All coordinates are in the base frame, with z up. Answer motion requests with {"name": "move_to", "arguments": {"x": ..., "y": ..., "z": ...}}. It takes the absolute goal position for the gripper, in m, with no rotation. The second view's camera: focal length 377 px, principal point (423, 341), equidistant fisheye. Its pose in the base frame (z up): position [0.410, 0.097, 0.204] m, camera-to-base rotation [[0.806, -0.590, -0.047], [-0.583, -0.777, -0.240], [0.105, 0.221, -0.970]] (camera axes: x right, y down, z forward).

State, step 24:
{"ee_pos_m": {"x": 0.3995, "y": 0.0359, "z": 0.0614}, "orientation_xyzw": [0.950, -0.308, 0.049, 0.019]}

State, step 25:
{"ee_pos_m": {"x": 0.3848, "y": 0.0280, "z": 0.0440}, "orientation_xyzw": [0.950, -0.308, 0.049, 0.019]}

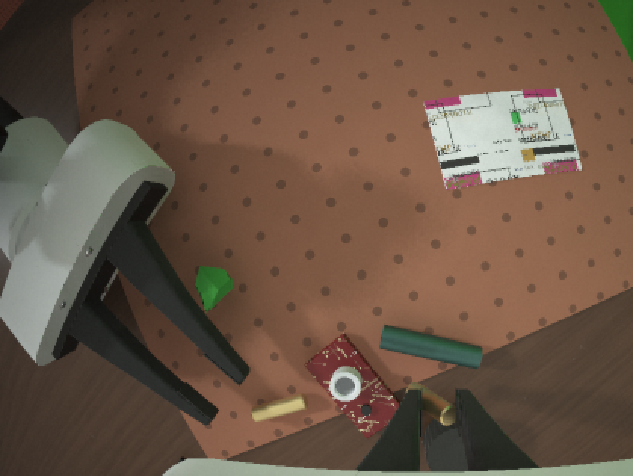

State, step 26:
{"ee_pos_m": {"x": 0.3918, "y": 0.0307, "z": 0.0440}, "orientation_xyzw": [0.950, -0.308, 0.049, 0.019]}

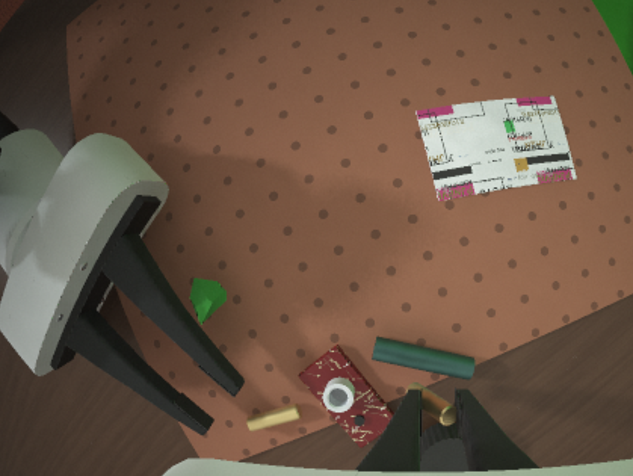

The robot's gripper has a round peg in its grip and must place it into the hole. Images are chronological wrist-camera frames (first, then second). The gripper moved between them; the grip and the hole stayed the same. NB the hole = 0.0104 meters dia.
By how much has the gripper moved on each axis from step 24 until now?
{"x": -0.0077, "y": -0.0052, "z": -0.0174}
